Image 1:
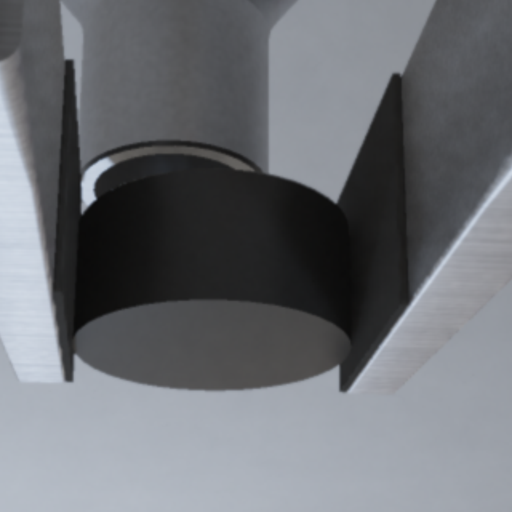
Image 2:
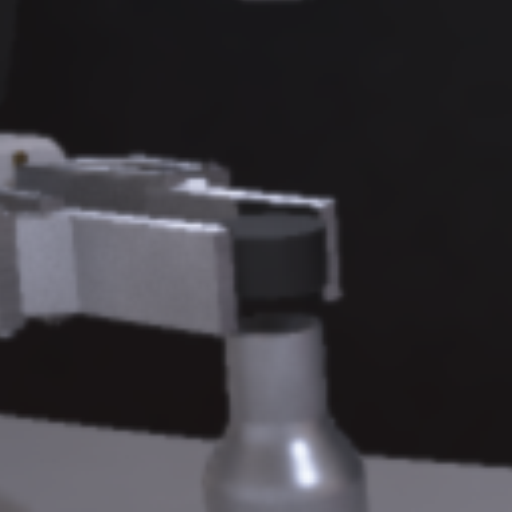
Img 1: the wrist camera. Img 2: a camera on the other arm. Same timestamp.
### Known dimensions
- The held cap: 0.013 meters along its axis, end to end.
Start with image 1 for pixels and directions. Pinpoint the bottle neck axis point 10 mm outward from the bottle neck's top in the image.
(169, 278)

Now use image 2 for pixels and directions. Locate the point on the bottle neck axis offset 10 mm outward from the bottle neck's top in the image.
(270, 277)

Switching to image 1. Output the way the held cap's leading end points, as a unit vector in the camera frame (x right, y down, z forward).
[0.03, -0.97, 0.24]

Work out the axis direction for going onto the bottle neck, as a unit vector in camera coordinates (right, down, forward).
[0.03, -0.97, 0.24]

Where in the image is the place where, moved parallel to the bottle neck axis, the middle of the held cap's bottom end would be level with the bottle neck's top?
(213, 171)

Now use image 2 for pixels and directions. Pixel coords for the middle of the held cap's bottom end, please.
(265, 285)

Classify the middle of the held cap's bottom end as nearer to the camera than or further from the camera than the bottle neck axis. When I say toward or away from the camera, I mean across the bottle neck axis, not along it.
further

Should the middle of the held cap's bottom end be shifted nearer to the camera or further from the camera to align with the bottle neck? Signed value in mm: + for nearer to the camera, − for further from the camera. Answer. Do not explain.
6.5

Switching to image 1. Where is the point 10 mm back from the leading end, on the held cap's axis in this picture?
(211, 324)

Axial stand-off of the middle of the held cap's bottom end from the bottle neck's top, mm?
6.9 mm

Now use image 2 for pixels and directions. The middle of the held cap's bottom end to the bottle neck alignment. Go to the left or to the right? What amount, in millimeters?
right, 1.1 mm

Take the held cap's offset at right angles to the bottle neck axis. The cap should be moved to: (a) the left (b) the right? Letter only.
b

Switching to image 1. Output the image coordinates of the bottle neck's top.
(172, 192)

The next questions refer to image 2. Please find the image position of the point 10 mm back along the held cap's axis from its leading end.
(262, 239)

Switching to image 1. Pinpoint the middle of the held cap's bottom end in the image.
(212, 232)

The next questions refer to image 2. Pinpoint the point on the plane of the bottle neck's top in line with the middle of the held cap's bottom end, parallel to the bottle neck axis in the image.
(267, 316)

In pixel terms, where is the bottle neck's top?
(272, 323)
